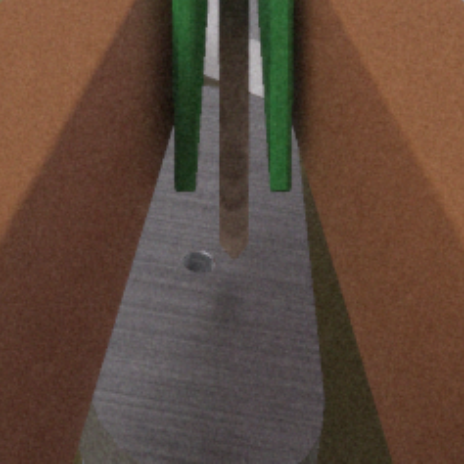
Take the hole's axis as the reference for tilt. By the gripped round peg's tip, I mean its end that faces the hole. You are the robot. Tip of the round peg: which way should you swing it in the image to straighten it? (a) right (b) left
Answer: b
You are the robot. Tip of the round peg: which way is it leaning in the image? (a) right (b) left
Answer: a
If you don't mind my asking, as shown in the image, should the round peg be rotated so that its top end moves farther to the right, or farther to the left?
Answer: Its top end should move 8° farther to the right.
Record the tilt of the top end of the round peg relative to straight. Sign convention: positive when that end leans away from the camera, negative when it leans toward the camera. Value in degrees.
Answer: -6°
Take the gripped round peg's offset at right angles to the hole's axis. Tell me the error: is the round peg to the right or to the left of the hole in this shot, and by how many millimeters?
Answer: To the right, 4.6 millimeters
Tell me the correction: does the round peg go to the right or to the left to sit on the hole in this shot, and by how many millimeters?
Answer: To the left, 4.6 millimeters
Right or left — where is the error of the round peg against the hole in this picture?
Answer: Right
